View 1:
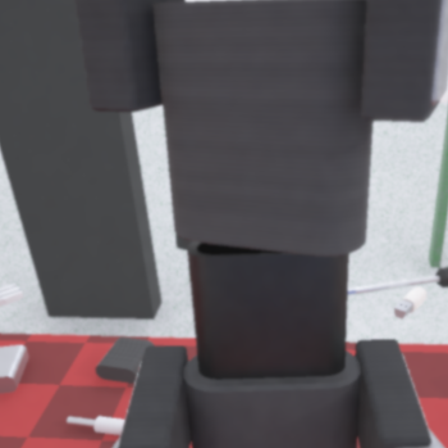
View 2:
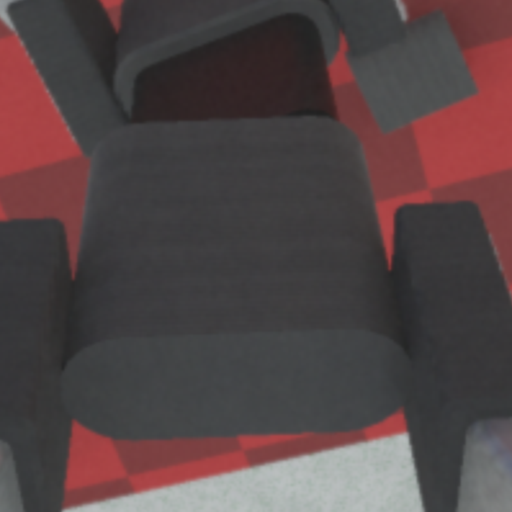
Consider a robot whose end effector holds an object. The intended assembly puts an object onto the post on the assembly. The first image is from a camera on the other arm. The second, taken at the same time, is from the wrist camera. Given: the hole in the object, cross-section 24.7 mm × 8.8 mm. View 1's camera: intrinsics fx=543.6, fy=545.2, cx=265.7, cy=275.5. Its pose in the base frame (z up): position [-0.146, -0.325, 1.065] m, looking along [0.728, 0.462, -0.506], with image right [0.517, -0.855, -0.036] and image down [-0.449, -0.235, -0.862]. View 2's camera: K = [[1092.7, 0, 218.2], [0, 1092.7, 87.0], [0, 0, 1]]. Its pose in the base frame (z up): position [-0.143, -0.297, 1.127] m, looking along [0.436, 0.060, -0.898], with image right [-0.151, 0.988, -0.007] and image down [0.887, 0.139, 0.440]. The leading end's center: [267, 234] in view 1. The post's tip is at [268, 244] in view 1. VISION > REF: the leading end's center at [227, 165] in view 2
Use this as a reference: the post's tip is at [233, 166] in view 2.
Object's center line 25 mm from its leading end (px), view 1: [263, 38]
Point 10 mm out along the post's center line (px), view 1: [265, 176]
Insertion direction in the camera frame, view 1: [0.03, 0.91, 0.41]
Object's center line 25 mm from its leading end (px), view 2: [234, 349]
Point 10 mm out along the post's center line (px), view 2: [237, 228]
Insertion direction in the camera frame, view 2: [-0.03, -0.53, 0.85]
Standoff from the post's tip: 2 mm
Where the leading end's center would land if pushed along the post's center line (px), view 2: [226, 152]
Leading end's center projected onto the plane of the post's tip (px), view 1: [267, 249]
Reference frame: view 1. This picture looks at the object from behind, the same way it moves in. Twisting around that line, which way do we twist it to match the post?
Counterclockwise.
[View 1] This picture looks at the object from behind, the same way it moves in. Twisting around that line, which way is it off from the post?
Clockwise.
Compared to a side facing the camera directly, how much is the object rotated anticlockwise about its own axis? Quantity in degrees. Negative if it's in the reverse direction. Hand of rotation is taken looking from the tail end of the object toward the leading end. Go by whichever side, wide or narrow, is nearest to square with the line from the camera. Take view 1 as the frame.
-21
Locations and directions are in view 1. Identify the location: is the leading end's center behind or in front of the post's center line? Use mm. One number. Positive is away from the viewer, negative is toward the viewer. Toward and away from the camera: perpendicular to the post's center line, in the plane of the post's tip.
-2
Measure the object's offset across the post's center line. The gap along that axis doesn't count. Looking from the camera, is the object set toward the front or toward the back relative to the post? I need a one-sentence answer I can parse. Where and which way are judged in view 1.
It is set toward the front.
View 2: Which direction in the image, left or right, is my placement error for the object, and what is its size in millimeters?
Left, 1 mm
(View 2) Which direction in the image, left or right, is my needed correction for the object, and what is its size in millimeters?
Right, 1 mm
